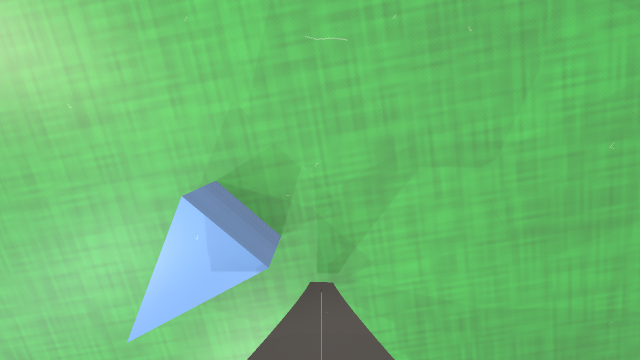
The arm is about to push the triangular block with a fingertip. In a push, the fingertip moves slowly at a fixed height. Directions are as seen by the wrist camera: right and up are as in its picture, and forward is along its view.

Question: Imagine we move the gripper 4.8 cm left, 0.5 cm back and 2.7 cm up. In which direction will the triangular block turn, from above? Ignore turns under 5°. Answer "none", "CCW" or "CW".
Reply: CCW
